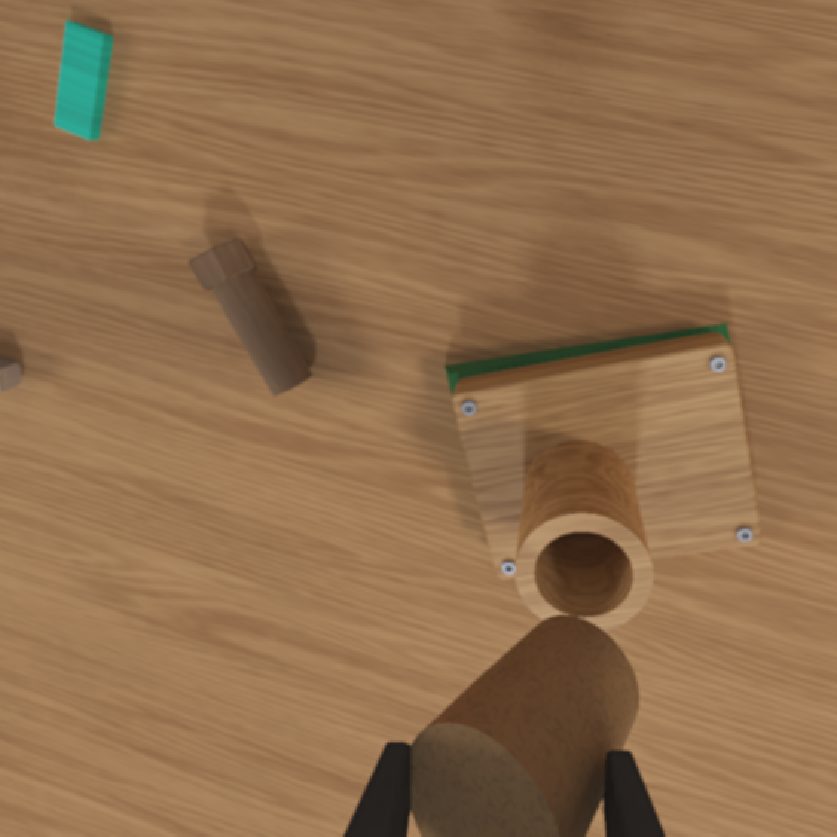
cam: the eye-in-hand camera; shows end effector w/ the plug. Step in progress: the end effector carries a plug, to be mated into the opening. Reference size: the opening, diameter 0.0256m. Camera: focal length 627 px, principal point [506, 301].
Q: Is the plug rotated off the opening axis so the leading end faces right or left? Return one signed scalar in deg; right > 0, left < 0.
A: 26
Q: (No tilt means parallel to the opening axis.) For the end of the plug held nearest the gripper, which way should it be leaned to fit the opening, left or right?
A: right
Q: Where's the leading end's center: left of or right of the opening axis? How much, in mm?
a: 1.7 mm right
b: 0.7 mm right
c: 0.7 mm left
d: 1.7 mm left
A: d
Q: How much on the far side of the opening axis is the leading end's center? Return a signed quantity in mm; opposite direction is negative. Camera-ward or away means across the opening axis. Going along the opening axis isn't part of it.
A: -13.5
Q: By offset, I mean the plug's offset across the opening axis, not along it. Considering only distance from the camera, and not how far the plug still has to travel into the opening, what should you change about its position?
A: Move it farther from the camera
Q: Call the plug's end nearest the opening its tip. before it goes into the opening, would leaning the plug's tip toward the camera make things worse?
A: no
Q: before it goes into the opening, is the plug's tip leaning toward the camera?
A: no
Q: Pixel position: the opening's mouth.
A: [583, 575]
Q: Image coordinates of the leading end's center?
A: [579, 676]
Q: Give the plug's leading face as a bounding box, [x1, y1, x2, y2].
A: [526, 615, 639, 738]
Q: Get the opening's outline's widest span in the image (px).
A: 99
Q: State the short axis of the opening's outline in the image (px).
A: 85
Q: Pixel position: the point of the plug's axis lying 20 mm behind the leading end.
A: [525, 752]
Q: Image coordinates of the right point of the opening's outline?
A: [633, 575]
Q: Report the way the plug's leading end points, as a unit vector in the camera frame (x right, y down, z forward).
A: [0.52, -0.09, 0.85]
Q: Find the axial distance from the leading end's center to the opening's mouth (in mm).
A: 46.2
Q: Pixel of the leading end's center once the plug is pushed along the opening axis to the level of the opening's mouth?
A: [574, 528]
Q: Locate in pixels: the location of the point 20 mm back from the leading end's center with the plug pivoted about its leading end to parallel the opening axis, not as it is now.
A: [583, 783]
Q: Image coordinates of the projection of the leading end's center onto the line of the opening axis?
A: [591, 736]
